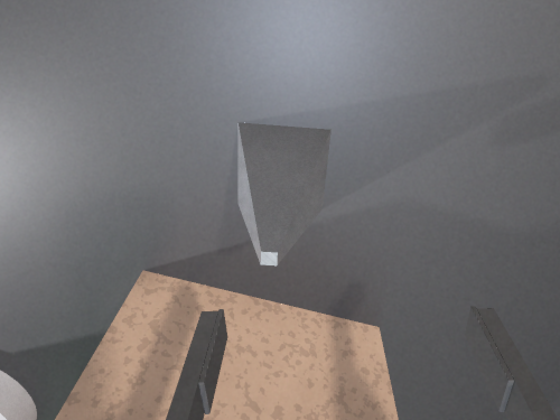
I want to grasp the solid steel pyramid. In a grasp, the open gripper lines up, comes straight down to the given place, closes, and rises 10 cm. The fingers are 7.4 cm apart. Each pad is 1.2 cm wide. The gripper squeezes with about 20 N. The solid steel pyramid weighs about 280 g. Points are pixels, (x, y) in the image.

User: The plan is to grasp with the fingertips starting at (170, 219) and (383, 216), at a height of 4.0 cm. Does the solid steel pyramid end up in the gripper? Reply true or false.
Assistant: true
